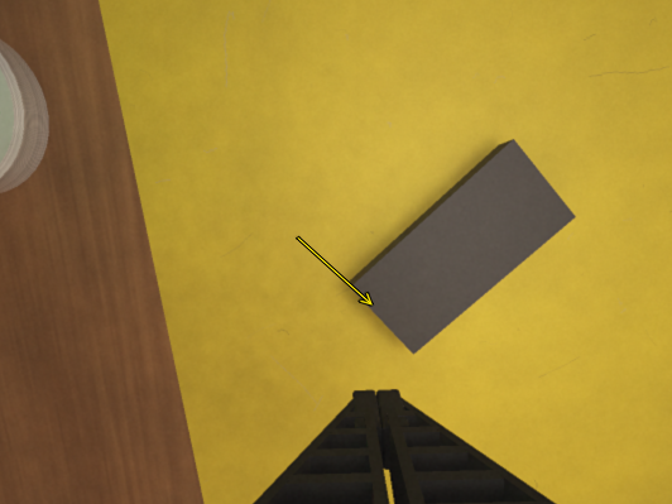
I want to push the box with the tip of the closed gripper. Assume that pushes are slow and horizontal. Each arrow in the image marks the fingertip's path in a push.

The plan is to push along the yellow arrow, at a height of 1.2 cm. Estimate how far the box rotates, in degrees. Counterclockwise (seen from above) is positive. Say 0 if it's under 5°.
20
